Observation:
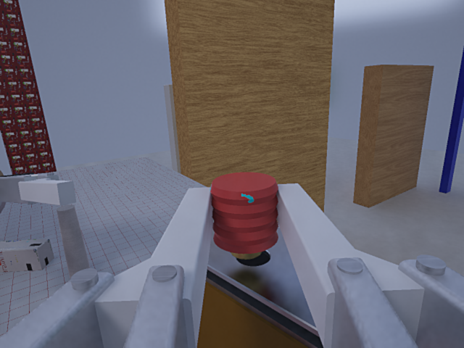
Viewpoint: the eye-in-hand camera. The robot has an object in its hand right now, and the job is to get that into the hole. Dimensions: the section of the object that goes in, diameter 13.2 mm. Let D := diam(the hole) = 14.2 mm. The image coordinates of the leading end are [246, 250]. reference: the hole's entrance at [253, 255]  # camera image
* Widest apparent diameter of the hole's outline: 34 px
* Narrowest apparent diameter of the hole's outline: 19 px
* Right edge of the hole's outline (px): [270, 255]
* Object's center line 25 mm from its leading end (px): [244, 190]
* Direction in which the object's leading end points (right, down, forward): [0.04, 0.96, 0.28]
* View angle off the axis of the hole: 57 degrees
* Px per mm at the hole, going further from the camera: 1.3
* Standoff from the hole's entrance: 5.7 mm
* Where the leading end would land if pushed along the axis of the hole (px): [246, 263]
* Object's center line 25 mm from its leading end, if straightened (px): [244, 190]
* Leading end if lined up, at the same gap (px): [252, 243]
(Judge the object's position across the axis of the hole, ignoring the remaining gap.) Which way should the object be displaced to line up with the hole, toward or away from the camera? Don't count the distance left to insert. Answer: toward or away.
away
